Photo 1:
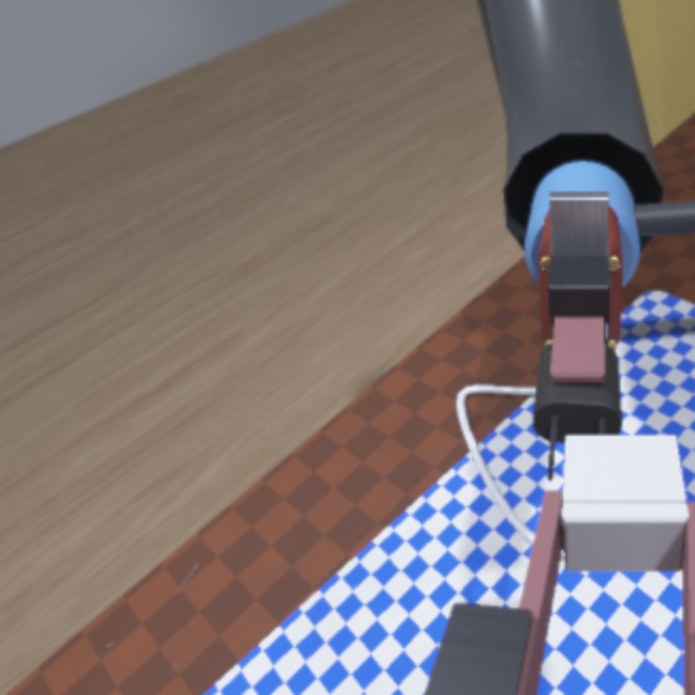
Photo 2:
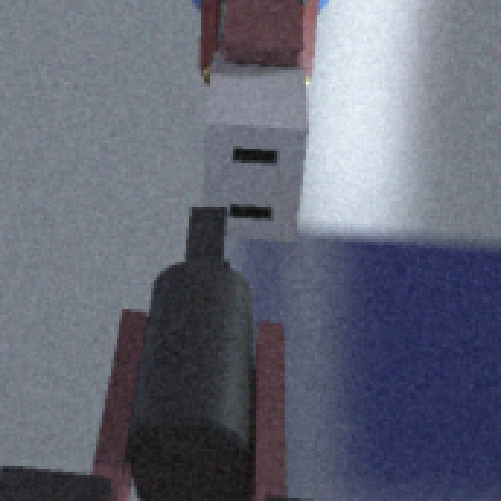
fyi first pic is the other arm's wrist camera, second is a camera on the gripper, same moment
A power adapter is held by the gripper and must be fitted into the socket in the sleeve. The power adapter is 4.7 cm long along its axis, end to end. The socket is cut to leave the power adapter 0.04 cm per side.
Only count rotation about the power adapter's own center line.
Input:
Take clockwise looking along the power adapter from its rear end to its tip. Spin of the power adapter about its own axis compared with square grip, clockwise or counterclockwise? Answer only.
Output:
Counterclockwise
